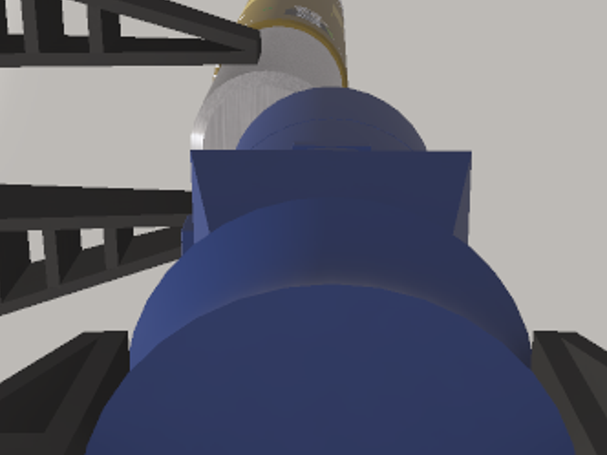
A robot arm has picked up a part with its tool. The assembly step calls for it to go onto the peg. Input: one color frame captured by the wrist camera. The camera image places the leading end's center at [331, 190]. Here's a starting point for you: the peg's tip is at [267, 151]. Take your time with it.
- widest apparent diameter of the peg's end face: 131 px
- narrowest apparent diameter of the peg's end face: 126 px
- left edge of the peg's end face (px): [202, 152]
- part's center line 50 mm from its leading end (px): [331, 312]
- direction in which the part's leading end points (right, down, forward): [-0.04, -0.39, 0.92]
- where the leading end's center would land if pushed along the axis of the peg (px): [331, 160]
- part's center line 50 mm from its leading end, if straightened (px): [331, 312]
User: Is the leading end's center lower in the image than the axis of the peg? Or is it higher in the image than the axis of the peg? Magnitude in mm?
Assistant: lower, 1.4 mm
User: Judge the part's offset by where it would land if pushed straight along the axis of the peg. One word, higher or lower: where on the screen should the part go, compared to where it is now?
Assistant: higher
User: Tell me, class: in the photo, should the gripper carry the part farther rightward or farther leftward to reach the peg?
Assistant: It should carry it farther leftward.
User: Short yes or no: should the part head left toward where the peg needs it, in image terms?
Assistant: Yes
